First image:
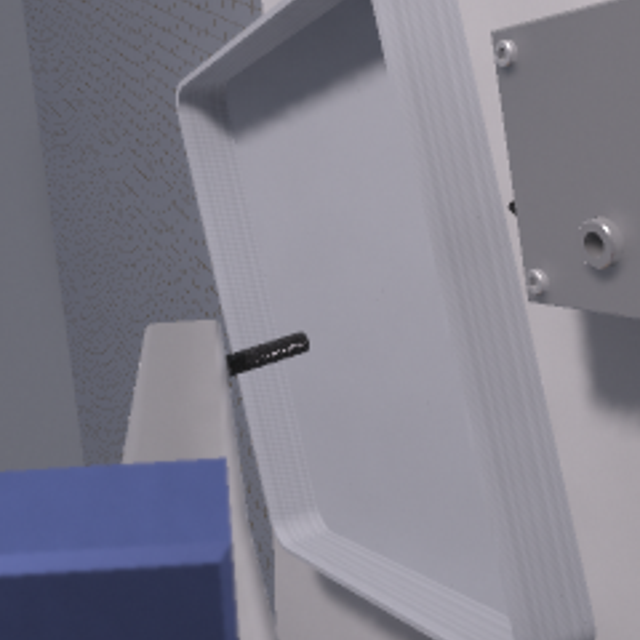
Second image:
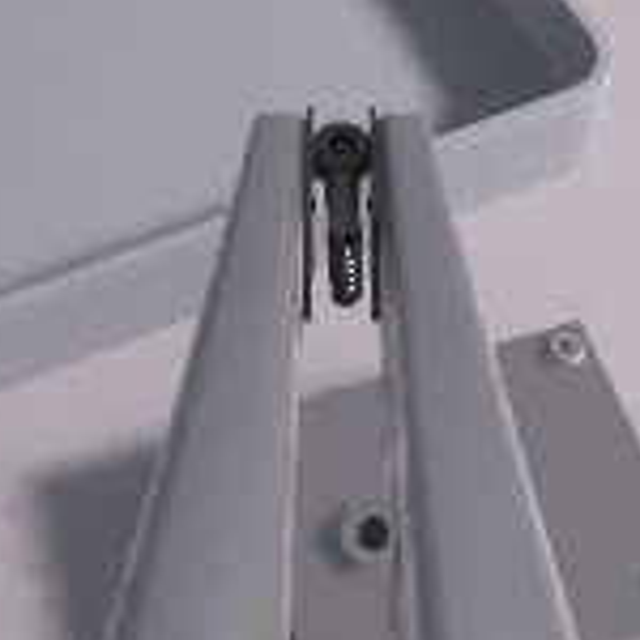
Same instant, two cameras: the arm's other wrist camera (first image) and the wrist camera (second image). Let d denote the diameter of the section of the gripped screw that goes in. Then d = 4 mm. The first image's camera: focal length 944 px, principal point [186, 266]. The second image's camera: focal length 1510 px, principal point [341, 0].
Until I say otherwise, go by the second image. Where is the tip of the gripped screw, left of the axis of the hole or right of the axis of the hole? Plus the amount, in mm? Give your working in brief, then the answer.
Tip at [346, 293], hole at [372, 533]
Gap along the axis ≈ 64.8 mm
Pushed straight in, it lands at [345, 533]
Its miss has a component of 27.3 px left
Scale that way ≈ 6.7 px/mm
Offset = 27.3 / 6.7 = 4.1 mm
Final answer: Left, 4.1 mm
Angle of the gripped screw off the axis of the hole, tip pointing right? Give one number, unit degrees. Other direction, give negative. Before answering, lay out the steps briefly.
Tip at [346, 293]
30 mm back along its center line: [340, 144]
If it were straight, that would be at [347, 133]
The difference has a component of 6.0 px left
At about 9.63 px/mm, that's 6.0 / 9.63 = 0.6 mm
Its back end leans asin(0.6 / 30) = 1° that way, so its tip points right
Final answer: +1
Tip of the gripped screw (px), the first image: [304, 341]
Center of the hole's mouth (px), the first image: [593, 244]
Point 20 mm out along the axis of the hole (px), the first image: [511, 266]
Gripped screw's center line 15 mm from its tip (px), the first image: [229, 365]
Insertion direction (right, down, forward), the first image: [0.93, -0.22, 0.31]
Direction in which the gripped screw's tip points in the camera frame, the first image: [0.91, -0.25, 0.34]
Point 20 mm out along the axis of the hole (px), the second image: [374, 470]
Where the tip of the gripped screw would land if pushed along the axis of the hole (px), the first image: [592, 263]
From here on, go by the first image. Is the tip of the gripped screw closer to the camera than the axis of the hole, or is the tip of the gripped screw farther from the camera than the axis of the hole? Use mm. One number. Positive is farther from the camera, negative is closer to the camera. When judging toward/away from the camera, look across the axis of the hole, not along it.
+2.1
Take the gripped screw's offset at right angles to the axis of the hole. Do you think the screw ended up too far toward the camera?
No
